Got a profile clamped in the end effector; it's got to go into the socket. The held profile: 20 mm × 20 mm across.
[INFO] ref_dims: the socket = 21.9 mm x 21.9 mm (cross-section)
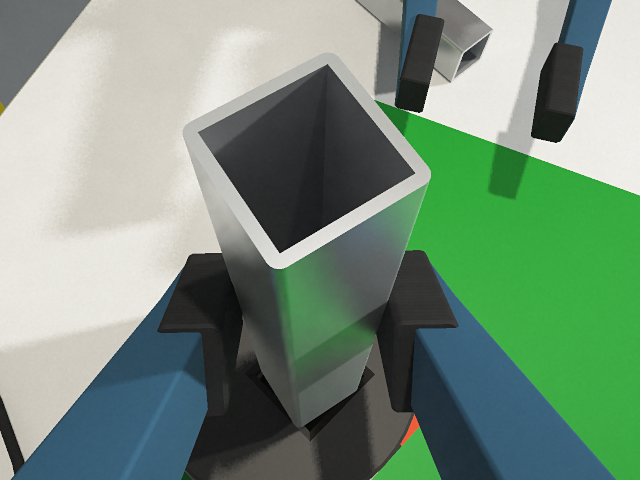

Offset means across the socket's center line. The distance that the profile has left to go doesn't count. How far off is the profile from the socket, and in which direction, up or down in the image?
2 mm down
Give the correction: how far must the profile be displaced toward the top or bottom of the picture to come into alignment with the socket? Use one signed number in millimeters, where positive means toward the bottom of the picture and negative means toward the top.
-2 mm
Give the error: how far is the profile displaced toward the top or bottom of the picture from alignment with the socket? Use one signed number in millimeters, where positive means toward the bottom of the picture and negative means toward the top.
+2 mm
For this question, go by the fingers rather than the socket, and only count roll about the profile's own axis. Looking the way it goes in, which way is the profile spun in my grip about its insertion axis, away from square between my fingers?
Counterclockwise
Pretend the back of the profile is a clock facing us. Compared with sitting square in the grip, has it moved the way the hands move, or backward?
It has moved backward, 32.0°.
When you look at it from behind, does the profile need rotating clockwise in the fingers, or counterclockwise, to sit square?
clockwise
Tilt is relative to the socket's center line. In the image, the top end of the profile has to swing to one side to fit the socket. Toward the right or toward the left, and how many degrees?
Toward the right, 2.7°
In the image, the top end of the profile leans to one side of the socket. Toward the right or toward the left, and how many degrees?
Toward the left, 2.7°
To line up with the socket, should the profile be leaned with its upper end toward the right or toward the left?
Its upper end should be leaned toward the right.
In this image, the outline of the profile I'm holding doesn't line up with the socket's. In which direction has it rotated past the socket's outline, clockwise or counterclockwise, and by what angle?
Clockwise, 12.0°.
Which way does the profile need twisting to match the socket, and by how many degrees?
Counterclockwise, 12.0°
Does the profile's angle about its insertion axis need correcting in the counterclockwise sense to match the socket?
Yes.
